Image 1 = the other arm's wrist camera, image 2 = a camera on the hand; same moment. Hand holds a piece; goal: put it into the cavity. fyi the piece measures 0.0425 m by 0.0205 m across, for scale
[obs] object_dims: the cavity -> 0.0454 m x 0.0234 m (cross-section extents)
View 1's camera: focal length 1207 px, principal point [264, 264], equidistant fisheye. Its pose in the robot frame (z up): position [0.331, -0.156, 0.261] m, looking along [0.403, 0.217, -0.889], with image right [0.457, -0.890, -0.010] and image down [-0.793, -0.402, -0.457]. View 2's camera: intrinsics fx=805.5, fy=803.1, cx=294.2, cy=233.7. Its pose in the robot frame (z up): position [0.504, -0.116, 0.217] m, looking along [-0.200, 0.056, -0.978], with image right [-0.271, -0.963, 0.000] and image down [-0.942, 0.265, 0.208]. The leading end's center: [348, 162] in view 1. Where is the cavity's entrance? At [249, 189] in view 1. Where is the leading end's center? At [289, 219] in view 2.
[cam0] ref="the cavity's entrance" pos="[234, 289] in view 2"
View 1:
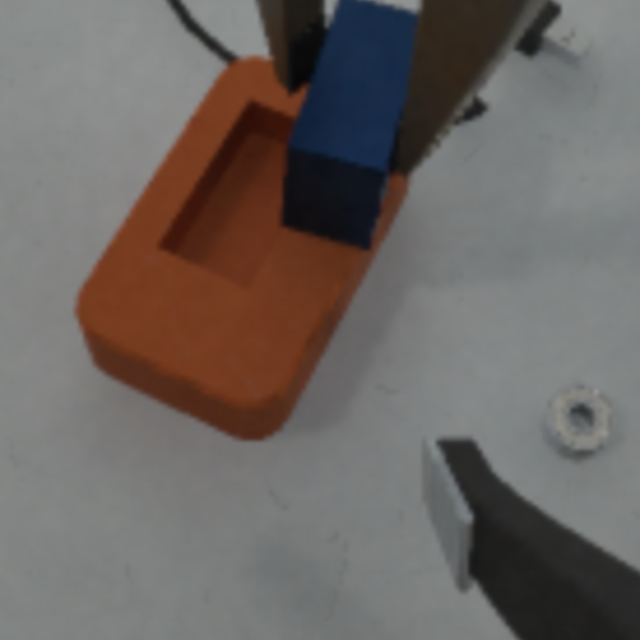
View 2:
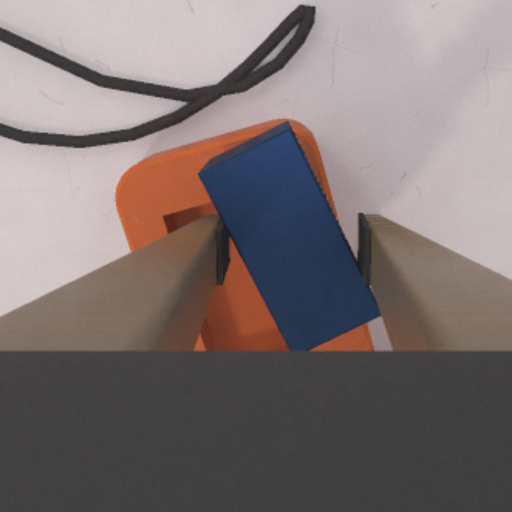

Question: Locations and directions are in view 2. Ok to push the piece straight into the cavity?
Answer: Not yet. Twist the piece 10.6° clockwise, as seen from its tail end. Shift the piece 13.8 mm left and 18.8 mm down in the image. Then slide it straight in.

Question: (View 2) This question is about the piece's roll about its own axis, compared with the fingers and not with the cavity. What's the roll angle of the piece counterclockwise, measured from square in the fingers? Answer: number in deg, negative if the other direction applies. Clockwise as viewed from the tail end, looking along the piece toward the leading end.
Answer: 26.3

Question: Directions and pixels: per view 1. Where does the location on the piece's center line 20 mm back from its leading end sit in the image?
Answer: [356, 112]

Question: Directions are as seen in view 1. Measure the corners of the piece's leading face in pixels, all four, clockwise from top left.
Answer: [331, 81], [410, 102], [367, 249], [282, 226]

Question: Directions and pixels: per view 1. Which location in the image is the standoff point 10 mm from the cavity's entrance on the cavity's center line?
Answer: [248, 166]

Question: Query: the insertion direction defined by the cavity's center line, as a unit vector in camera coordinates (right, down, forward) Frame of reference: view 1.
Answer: [0.01, 0.46, 0.89]

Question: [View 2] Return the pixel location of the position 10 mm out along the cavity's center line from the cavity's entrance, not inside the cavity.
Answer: [231, 300]

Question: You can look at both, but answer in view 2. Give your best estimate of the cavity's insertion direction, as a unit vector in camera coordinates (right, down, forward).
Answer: [0.00, -0.21, 0.98]

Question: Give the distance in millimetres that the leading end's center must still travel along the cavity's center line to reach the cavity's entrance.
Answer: 4.8 mm

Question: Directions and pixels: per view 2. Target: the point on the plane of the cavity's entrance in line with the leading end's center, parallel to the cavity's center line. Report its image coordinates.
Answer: [289, 215]

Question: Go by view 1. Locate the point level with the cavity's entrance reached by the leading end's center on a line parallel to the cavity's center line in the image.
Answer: [347, 173]
